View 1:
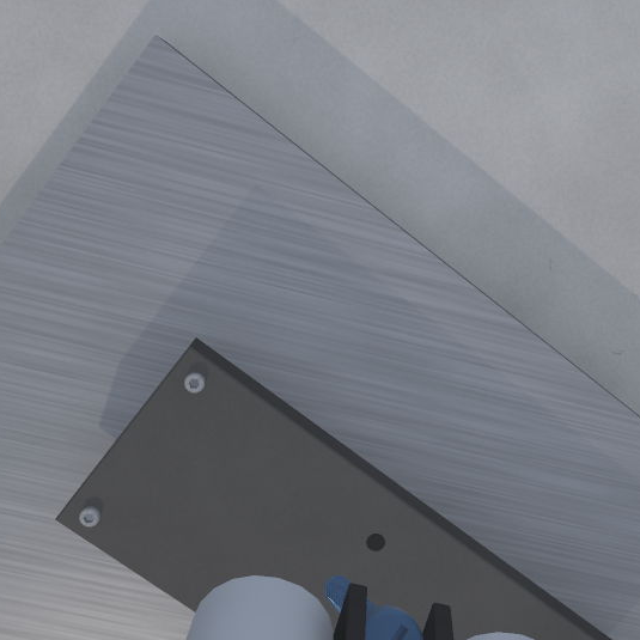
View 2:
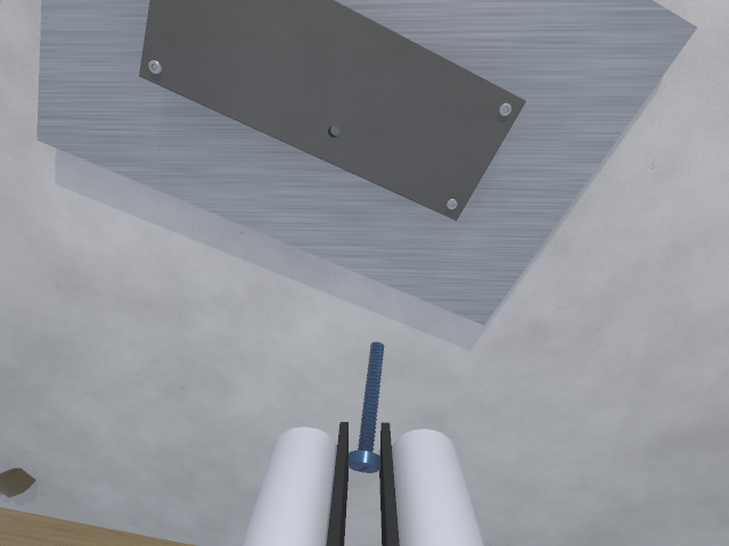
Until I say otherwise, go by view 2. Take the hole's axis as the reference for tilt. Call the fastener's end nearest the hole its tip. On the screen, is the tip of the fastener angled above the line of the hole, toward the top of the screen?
Yes
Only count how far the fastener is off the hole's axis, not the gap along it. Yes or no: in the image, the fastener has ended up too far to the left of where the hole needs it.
No
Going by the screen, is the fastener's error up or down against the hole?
The error is down on the screen.
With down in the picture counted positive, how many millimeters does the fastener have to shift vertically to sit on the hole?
-35.8 mm
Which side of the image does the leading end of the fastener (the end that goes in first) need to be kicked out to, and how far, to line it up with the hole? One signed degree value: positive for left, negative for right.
5°
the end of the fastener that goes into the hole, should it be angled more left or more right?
left
